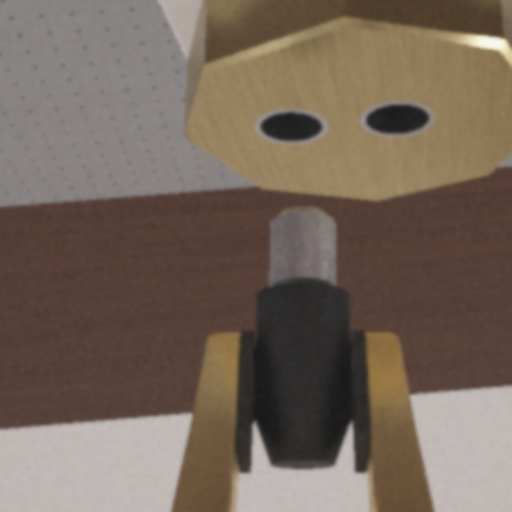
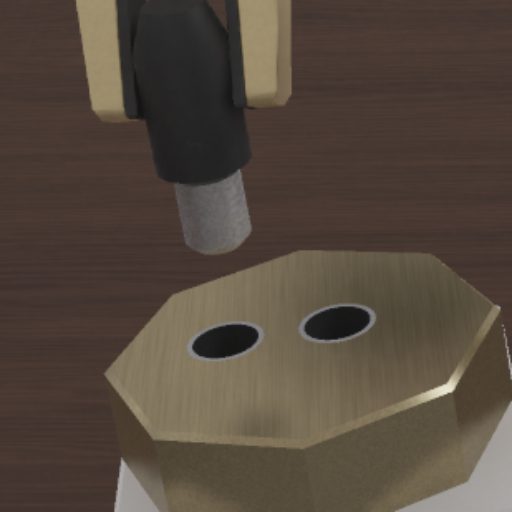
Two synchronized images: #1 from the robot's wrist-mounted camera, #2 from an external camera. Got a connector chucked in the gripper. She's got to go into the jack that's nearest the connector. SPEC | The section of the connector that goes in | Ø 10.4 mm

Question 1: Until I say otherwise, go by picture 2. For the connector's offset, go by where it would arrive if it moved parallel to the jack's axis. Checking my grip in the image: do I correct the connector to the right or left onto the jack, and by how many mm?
Left, 2 mm
